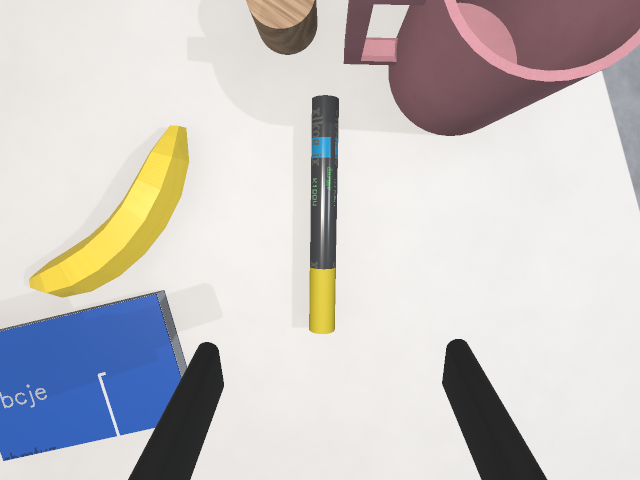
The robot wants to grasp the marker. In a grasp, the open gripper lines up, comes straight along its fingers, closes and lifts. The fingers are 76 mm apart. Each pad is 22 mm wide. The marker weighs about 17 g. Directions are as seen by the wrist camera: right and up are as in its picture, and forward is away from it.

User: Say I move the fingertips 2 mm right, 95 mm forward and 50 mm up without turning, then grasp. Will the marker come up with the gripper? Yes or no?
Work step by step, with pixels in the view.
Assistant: Open fingertips: [268, 229] and [392, 226]
Their height above the table: 7 mm
Way in: clear.
The fingers overlap it by 12 mm from their tips.
Width at the pads: 15 mm
Once gripped, the pads press on it head-on.
Weight: about 17 g
Center of mass: [323, 218]
The pads can hold that.
Answer: Yes
